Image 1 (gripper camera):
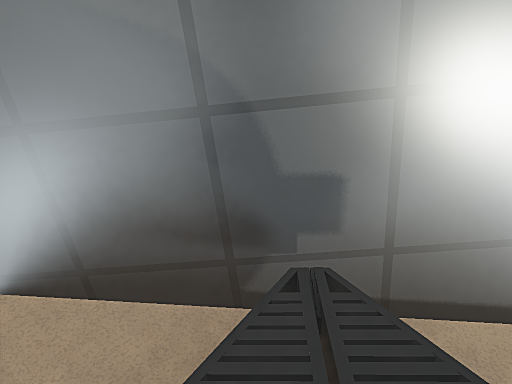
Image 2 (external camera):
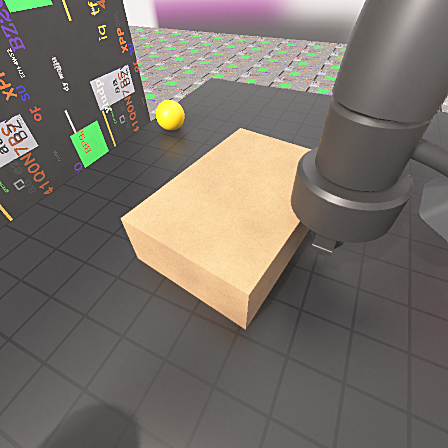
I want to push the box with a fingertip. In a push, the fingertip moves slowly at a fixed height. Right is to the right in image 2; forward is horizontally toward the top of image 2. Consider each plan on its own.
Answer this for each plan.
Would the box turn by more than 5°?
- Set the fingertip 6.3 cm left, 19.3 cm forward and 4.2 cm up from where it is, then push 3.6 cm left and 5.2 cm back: Yes.
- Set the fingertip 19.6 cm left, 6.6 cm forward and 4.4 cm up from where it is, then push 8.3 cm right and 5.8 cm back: Yes.
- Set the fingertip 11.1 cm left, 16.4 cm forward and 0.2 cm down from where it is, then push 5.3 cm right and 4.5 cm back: Yes.
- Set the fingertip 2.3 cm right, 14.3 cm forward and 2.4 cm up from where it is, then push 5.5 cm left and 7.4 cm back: Yes.
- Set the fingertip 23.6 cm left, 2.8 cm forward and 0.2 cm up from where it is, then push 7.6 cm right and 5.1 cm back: Yes.
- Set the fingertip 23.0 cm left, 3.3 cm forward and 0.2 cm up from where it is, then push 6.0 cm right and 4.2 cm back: Yes.
